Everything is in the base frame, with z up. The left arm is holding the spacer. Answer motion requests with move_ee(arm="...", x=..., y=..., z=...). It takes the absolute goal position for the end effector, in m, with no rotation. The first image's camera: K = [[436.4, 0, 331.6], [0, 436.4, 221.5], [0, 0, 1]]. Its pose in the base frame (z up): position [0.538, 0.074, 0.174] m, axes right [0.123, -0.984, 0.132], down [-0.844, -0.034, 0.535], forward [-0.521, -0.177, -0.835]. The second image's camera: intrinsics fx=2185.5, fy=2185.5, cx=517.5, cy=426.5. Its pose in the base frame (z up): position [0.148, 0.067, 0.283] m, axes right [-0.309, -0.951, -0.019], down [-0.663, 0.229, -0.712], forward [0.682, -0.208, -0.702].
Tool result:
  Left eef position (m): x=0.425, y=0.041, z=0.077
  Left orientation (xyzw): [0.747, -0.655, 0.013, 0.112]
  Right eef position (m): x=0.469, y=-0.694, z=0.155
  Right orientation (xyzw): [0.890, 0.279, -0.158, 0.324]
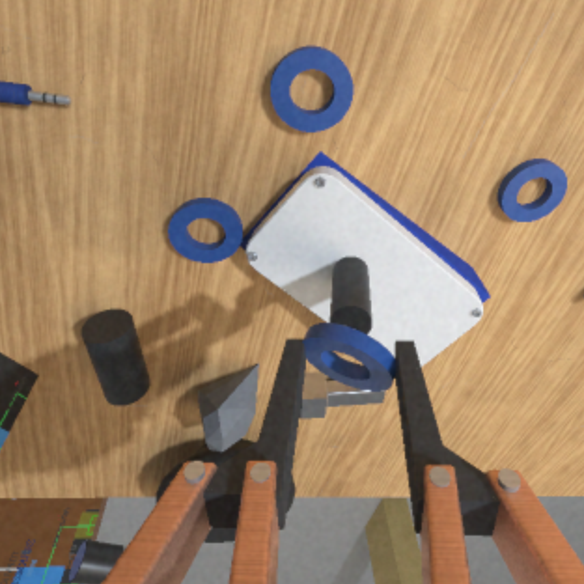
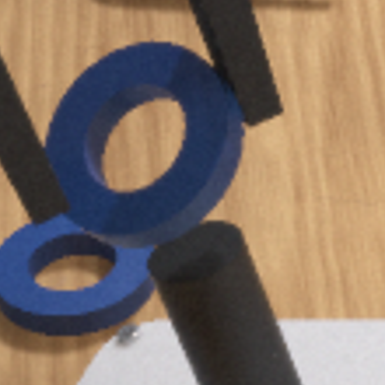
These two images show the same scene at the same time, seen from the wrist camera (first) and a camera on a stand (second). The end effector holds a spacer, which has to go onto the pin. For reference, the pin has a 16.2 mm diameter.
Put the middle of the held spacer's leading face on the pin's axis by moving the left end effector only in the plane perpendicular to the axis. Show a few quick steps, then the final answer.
Now at x=0.425, y=0.041, z=0.077
Move by x=-0.003, y=0.000, z=0.000
x: 0.425 - 0.003 = 0.422
y: 0.041 + 0.000 = 0.041
z: 0.077 + 0.000 = 0.077
=> move_ee(arm="left", x=0.422, y=0.041, z=0.077)
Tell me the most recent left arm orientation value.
[0.747, -0.655, 0.013, 0.112]
